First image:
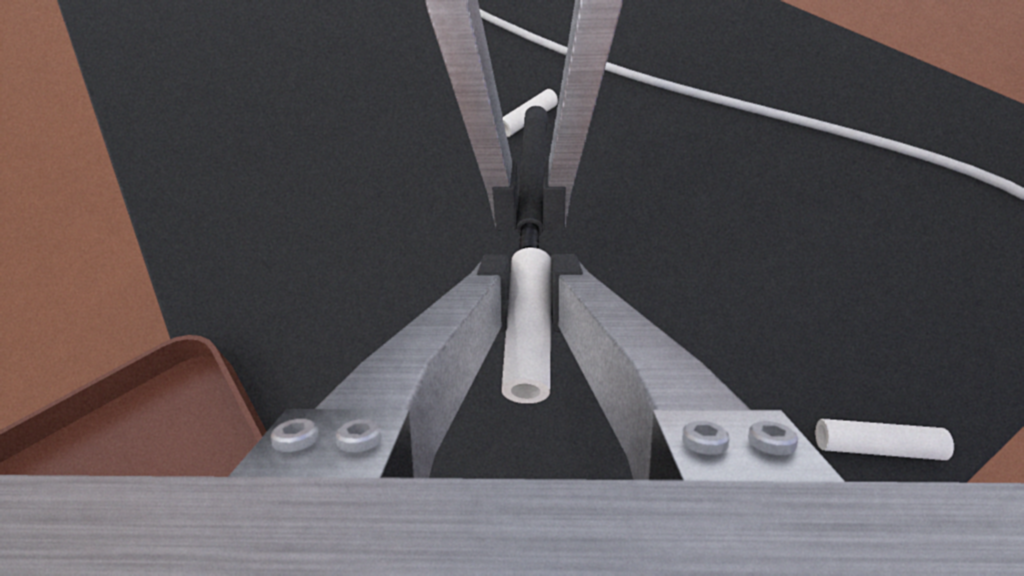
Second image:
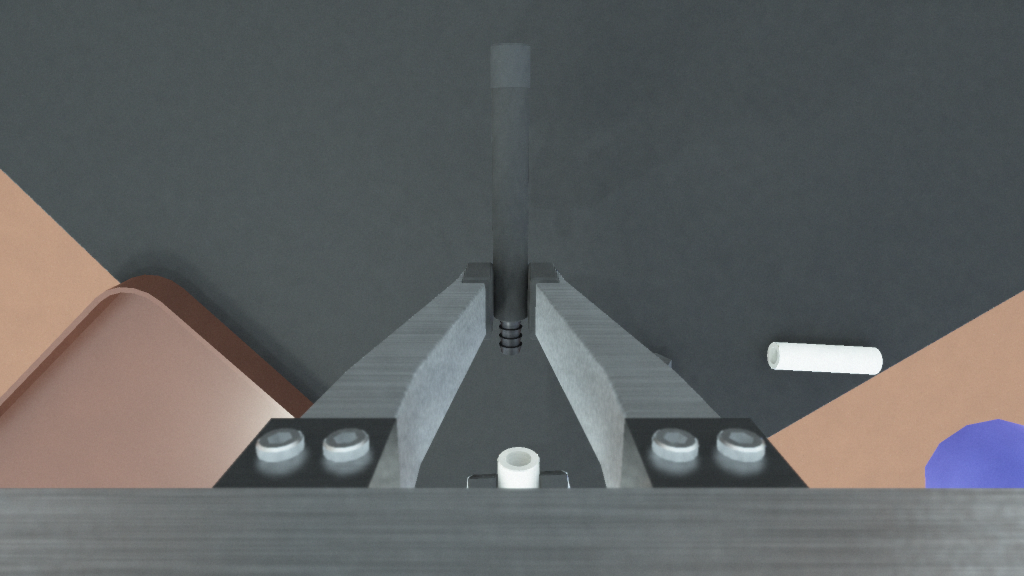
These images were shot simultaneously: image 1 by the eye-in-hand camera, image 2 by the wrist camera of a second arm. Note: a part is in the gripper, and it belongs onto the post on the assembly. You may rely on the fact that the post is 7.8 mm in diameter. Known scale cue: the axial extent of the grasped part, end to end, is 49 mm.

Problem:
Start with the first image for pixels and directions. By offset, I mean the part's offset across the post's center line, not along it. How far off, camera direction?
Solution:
22.6 mm too close to the camera.
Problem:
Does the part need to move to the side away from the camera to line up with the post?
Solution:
Yes
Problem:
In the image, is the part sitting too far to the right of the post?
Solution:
Yes
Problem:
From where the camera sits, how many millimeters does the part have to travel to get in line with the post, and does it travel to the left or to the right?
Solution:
1.1 mm, to the left
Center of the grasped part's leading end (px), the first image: (531, 261)
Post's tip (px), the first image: (528, 251)
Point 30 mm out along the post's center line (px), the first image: (525, 311)
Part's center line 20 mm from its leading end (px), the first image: (529, 308)
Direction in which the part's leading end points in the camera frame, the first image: [0.06, -0.76, 0.65]
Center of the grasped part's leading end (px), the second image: (518, 458)
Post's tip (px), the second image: (510, 351)
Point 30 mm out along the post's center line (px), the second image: (510, 429)
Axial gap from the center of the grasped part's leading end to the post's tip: 26.3 mm
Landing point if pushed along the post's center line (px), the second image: (518, 382)
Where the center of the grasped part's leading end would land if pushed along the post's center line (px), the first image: (534, 208)
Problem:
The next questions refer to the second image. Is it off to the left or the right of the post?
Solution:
right
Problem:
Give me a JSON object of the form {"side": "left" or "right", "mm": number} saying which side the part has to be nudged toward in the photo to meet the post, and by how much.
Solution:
{"side": "left", "mm": 2.6}
